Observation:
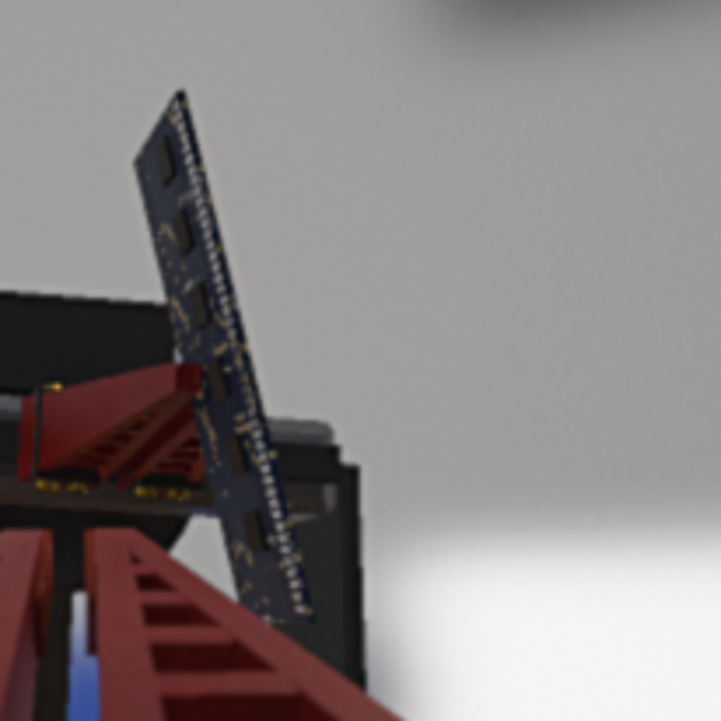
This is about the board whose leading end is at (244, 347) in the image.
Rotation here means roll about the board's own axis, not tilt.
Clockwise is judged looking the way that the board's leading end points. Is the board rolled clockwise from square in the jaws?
yes

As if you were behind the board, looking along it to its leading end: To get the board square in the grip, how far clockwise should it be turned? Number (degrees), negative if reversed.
-16

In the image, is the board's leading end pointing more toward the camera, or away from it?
toward

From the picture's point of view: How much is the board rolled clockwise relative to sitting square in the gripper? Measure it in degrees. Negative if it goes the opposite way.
-16

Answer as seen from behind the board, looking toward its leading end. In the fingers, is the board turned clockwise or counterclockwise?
clockwise
